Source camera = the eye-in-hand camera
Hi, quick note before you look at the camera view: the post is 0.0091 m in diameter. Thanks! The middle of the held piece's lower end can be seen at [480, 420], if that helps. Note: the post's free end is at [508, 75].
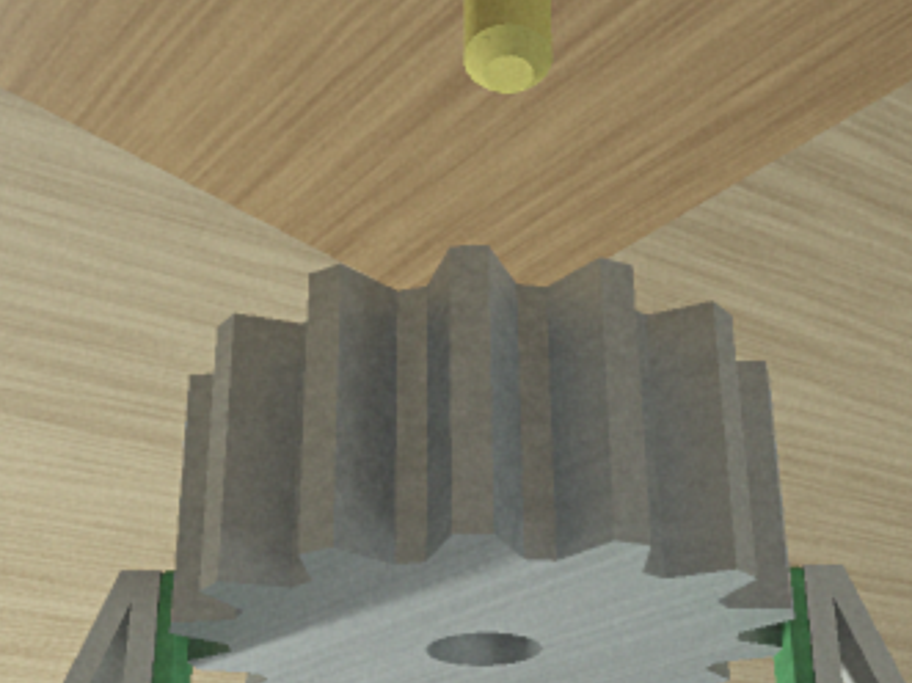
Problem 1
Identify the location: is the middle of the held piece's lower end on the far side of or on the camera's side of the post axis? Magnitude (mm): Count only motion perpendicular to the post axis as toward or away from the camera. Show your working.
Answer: Leading end at [480, 420], post at [508, 75]
Gap along the axis ≈ 39.9 mm
Pushed straight on, it lands at [477, 67]
Its miss has a component of 7.9 px towards the camera
Scale that way ≈ 7.52 px/mm
Offset = 7.9 / 7.52 = 1.1 mm
Final answer: camera's side, 1.1 mm
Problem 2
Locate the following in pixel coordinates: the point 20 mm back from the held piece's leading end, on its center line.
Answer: [483, 631]
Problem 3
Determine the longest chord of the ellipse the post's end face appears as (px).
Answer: 49 px
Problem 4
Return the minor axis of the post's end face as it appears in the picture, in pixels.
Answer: 37 px
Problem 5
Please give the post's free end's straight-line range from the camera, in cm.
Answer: 13.0 cm
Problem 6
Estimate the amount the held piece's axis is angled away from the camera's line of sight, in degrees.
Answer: 62°
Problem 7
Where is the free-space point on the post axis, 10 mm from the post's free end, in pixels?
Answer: [510, 155]
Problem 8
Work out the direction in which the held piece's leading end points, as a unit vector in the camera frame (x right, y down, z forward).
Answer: [-0.02, -0.95, 0.32]
